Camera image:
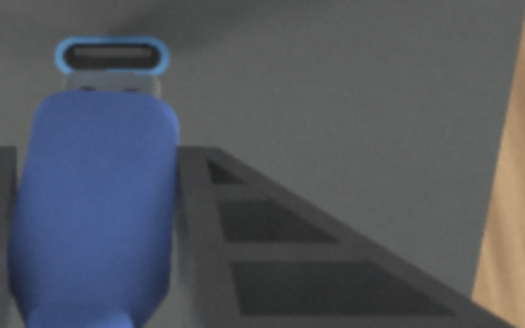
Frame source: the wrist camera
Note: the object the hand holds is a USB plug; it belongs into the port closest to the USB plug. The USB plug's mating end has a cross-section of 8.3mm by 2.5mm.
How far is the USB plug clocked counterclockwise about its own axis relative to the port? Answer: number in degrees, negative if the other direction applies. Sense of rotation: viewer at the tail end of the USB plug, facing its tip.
-1

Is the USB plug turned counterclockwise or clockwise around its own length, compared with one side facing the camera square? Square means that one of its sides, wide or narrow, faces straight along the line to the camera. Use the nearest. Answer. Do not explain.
Counterclockwise

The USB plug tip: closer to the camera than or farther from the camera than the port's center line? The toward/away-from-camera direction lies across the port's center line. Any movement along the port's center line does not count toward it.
Farther

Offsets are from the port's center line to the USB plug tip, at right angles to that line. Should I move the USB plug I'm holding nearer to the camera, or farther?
I should move it nearer.

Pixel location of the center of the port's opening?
(112,56)

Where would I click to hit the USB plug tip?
(112,82)

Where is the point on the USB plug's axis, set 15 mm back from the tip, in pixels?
(98,187)

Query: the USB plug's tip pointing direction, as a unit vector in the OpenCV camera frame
[0.08, -0.60, 0.80]

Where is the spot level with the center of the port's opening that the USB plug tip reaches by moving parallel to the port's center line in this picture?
(112,67)
